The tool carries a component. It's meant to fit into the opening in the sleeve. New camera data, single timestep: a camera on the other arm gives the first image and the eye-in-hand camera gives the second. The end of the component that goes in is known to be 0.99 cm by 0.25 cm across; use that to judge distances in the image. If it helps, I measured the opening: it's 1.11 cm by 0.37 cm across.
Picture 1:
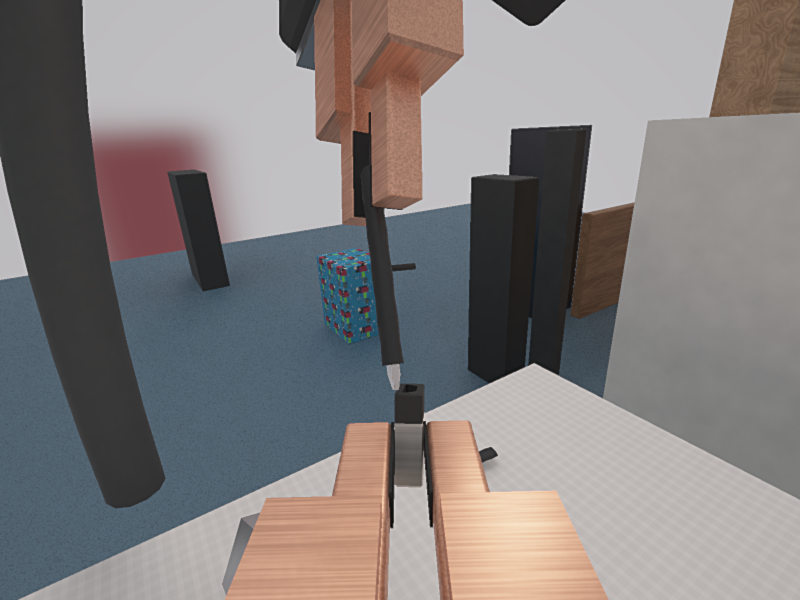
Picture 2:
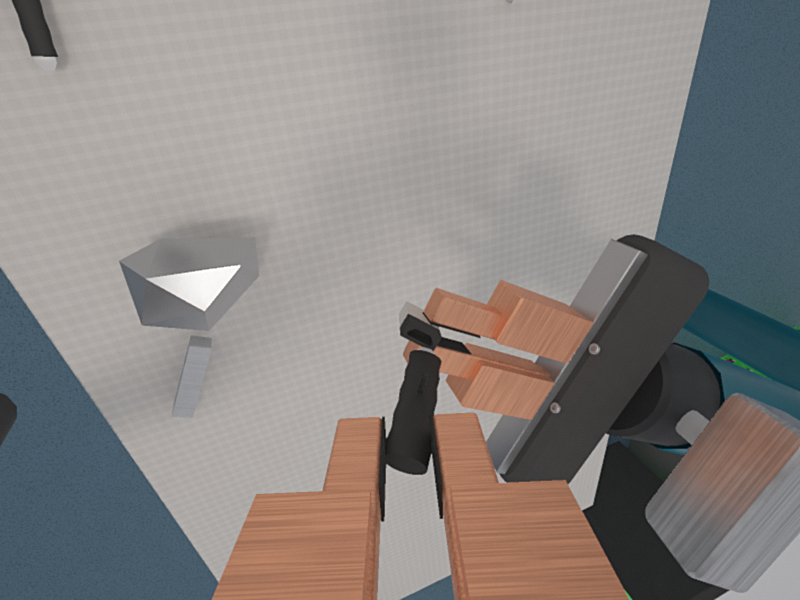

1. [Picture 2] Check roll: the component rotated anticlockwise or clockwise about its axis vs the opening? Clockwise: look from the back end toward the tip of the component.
Anticlockwise
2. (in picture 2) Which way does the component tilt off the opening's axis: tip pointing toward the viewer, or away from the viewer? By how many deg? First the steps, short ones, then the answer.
Tip at (427, 349)
50 mm back along its center line: (410, 436)
If it were straight, that would be at (443, 428)
The difference has a component of 3.4 px away from the viewer
At about 3.19 px/mm, that's 3.4 / 3.19 = 1.1 mm
Its back end leans asin(1.1 / 50) = 1° that way, so its tip points toward the viewer
Answer: Toward, 1°
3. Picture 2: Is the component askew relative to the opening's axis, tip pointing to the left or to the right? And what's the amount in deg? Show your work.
Tip at (427, 349)
50 mm back along its center line: (410, 436)
If it were straight, that would be at (443, 428)
The difference has a component of 34.0 px to the left
At about 3.73 px/mm, that's 34.0 / 3.73 = 9.1 mm
Its back end leans asin(9.1 / 50) = 10° that way, so its tip points to the right
Answer: Right, 10°
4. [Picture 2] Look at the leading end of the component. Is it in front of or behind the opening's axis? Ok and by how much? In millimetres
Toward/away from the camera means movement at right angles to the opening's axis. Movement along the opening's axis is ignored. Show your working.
Picture 2: tip at (427, 349), opening at (421, 336)
Picture 1: tip at (396, 389), opening at (410, 388)
Let g be the gap along the axis, d the offset away from picture 2's camera, and s the offset to the right in picture 2
s ≈ 1.2 mm
In picture 2 it looks 5.3 mm out along the axis: 0.39 g + 0.92 d - 0.01 s = 5.3
In picture 1 it looks -0.3 mm out along the axis: 0.98 g - 0.12 d - 0.16 s = -0.3
Solving: g = 0.6 mm, d = 5.5 mm
Answer: Behind, 5.5 mm
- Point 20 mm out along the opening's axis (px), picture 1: (410, 315)
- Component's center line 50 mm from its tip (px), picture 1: (374, 209)
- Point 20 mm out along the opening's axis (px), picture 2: (425, 360)
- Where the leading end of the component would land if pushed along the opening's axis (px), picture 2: (426, 349)
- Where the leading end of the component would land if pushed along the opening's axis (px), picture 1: (396, 391)
